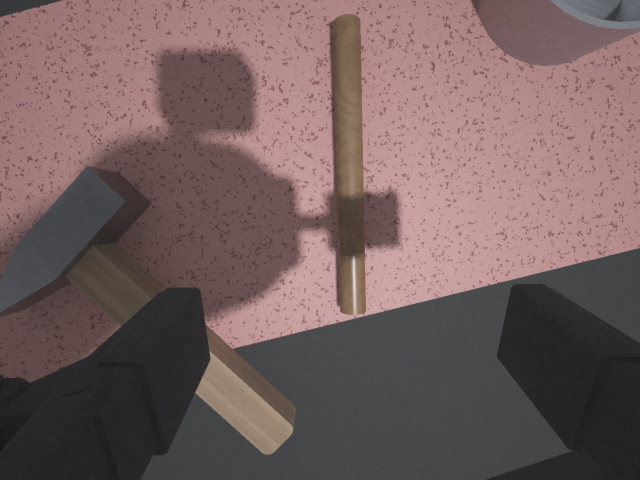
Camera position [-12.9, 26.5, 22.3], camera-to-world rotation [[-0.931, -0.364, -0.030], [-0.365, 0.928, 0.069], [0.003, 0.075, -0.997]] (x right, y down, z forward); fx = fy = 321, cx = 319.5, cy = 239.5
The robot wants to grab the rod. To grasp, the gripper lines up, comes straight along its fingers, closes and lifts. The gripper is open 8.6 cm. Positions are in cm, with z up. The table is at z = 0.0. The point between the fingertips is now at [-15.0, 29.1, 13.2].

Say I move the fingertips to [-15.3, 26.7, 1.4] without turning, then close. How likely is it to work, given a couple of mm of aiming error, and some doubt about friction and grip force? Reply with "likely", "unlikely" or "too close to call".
too close to call

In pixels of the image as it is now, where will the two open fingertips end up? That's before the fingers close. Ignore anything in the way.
[286, 232] and [418, 230]

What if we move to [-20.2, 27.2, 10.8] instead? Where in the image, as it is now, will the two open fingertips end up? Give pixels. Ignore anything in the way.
[380, 306] and [614, 303]

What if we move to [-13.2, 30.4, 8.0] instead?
[198, 299] and [388, 297]

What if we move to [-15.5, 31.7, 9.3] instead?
[228, 355] and [433, 353]
